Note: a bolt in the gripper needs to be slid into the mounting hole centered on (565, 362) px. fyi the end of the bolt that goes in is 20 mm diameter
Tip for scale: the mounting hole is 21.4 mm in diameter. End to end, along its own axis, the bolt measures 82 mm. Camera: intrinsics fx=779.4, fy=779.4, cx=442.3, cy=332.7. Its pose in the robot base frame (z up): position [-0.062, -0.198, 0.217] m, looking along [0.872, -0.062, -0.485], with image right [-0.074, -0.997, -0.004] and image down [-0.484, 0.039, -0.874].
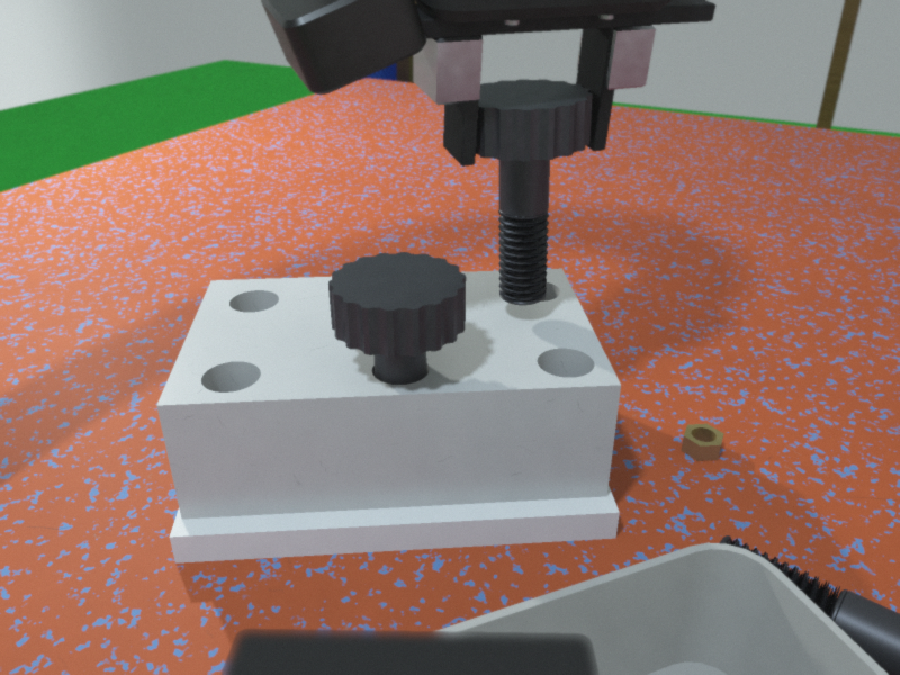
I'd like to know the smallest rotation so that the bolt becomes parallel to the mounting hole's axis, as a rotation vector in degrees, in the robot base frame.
[2, 1, 0]
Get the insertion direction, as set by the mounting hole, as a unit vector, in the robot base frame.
[0.00, 0.00, -1.00]
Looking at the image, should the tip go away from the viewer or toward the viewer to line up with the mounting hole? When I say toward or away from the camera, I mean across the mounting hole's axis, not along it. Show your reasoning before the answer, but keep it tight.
Tip at (522, 295), mounting hole at (565, 362)
Gap along the axis ≈ 9.3 mm
Pushed straight in, it lands at (521, 314)
Its miss has a component of 44.4 px away from the viewer
Scale that way ≈ 1.22 px/mm
Offset = 44.4 / 1.22 = 36.4 mm
Answer: toward
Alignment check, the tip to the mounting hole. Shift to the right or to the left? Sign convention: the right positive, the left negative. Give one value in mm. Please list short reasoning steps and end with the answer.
Tip at (522, 295), mounting hole at (565, 362)
Gap along the axis ≈ 9.3 mm
Pushed straight in, it lands at (521, 314)
Its miss has a component of 47.0 px to the left
Scale that way ≈ 2.53 px/mm
Offset = 47.0 / 2.53 = 18.6 mm
Answer: 18.6
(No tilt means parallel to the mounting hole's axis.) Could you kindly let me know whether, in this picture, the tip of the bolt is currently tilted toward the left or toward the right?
The tip is tilted toward the right.
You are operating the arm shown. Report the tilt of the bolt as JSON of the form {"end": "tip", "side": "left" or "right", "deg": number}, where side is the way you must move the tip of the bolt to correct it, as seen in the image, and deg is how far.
{"end": "tip", "side": "left", "deg": 2}
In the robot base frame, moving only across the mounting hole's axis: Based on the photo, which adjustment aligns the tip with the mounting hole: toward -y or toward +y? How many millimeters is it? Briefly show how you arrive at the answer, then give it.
Move to the right ≈ 18.6 mm, along [-0.22, -0.98, 0.00]
Move away from the viewer ≈ -36.4 mm, along [0.98, -0.22, 0.00]
y: 18.6 × -0.98 + -36.4 × -0.22 = -10.2 mm
Answer: -y, 10.2 mm
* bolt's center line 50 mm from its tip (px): (524, 178)
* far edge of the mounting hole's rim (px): (565, 348)
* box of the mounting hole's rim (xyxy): [537, 348, 594, 377]
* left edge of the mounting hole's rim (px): (537, 360)
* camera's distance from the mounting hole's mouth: 29.7 cm
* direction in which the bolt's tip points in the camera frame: [0.04, 0.87, 0.50]
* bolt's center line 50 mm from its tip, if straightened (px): (528, 177)
